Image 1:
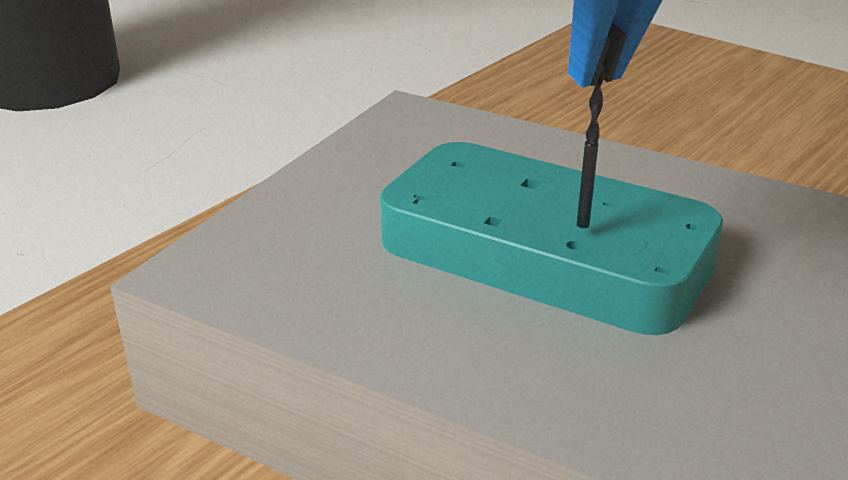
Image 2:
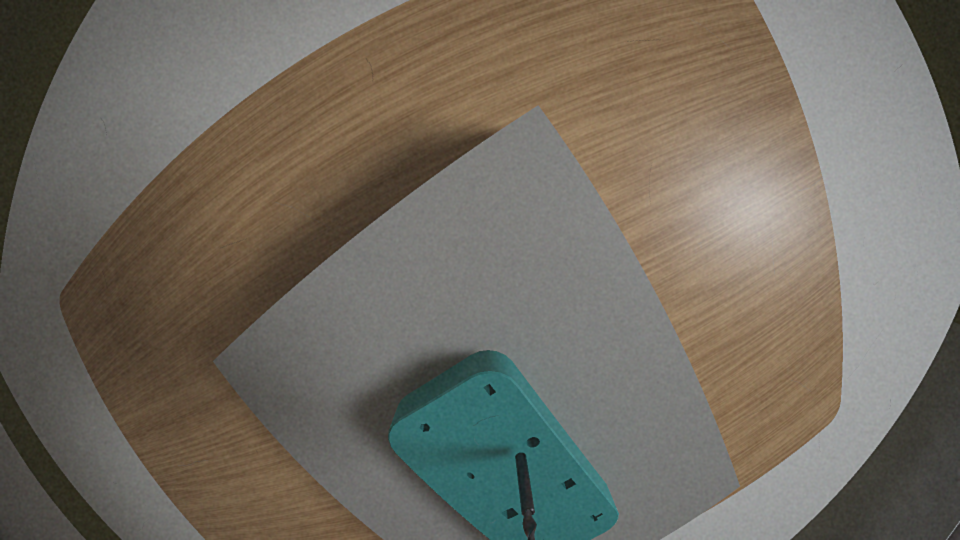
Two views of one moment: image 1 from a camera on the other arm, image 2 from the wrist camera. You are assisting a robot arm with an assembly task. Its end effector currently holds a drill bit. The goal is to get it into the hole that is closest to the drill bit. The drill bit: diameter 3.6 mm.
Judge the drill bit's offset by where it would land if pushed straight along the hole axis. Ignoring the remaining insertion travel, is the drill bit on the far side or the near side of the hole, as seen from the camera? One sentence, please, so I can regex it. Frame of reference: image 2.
It is on the far side.

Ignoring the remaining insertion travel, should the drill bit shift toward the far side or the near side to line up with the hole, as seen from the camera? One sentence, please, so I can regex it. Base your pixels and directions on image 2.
It should shift toward the near side.

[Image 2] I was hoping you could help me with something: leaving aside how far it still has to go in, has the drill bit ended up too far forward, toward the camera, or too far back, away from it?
back

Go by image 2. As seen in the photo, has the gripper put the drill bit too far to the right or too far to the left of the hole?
It has put it too far to the left.
